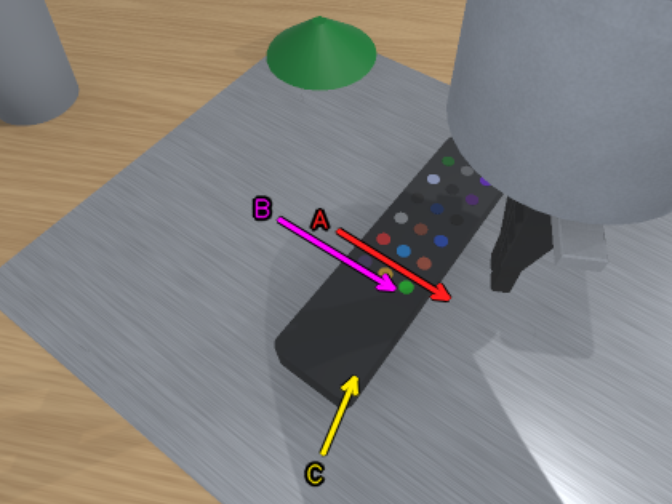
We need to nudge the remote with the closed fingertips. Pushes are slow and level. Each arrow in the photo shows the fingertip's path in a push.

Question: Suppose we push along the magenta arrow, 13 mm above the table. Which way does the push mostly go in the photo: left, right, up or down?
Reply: right

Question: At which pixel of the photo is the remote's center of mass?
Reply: (406, 254)

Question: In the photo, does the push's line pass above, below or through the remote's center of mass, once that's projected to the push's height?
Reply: Below it

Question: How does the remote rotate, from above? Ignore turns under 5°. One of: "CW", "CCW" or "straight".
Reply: CCW
